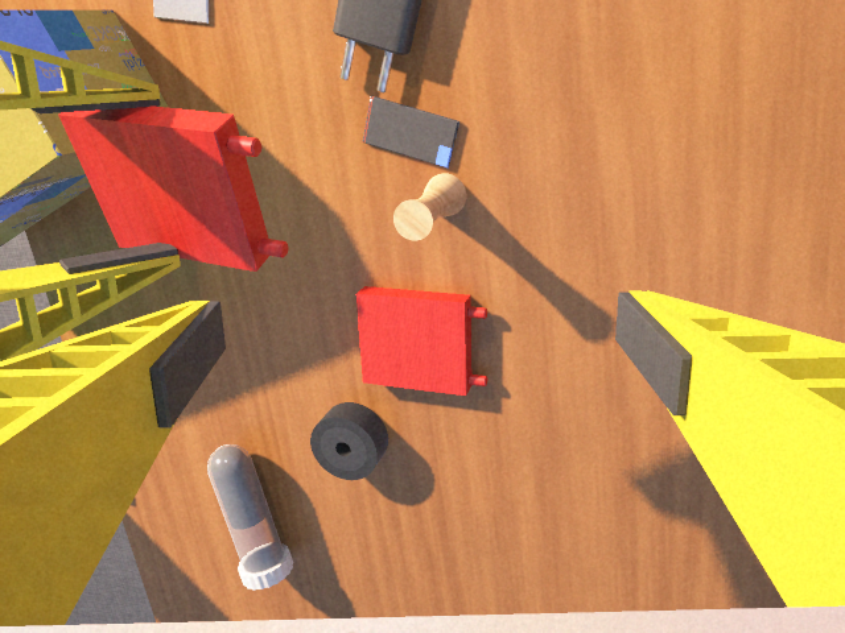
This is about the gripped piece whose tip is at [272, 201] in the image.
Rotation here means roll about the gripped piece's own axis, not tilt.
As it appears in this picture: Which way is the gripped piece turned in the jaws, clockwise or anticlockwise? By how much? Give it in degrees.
anticlockwise, 20°
